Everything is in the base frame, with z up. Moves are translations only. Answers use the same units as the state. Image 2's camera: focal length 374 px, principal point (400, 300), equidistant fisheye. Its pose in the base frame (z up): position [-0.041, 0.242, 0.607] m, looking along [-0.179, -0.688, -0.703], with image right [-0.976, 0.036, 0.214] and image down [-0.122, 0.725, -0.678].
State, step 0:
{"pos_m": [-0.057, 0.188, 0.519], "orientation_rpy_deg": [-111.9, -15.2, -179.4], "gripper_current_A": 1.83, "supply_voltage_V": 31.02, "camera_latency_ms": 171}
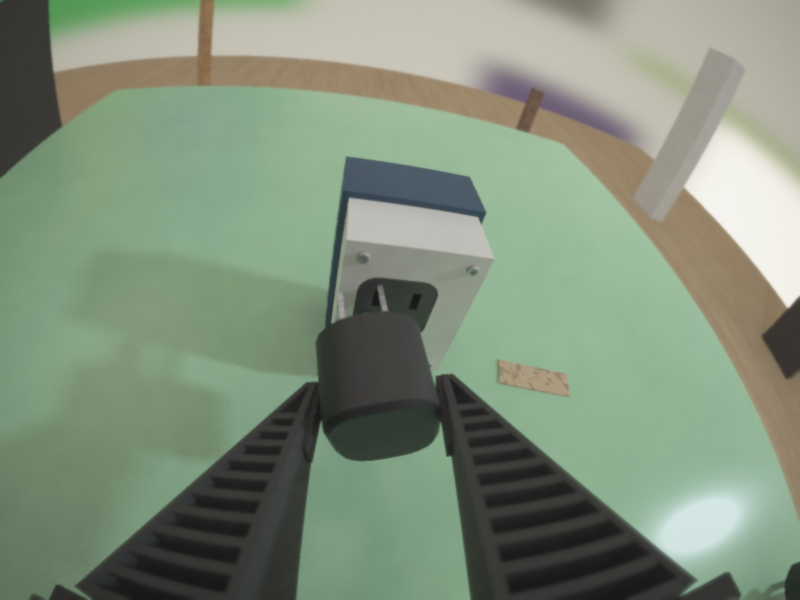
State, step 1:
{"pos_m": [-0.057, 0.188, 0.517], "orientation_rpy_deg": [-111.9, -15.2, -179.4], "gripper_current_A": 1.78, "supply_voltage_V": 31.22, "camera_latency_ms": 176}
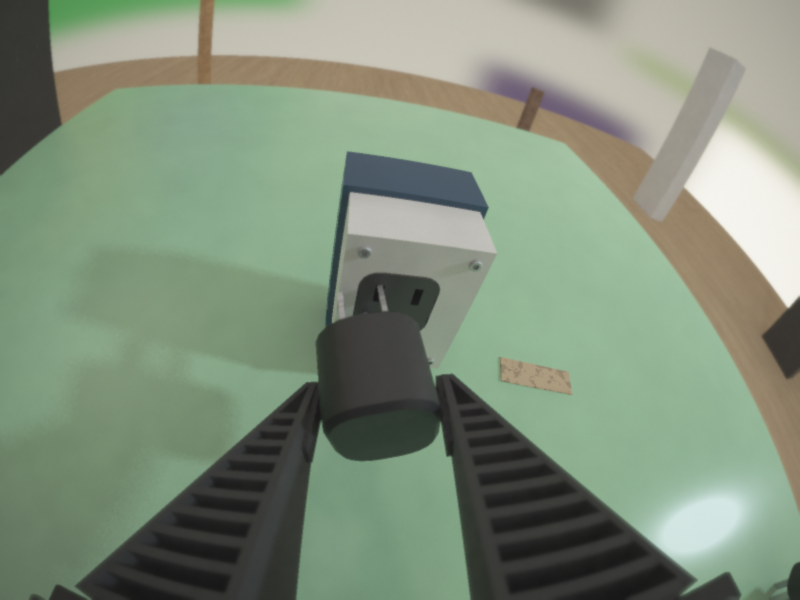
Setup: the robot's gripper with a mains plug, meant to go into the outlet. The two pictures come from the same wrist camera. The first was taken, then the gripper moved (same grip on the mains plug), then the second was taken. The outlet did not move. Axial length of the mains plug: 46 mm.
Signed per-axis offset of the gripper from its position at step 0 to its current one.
[0.000, 0.000, -0.002]
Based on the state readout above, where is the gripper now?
[-0.057, 0.188, 0.517]
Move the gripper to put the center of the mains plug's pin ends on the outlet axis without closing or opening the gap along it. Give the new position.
[-0.068, 0.188, 0.517]
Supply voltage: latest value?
31.22 V
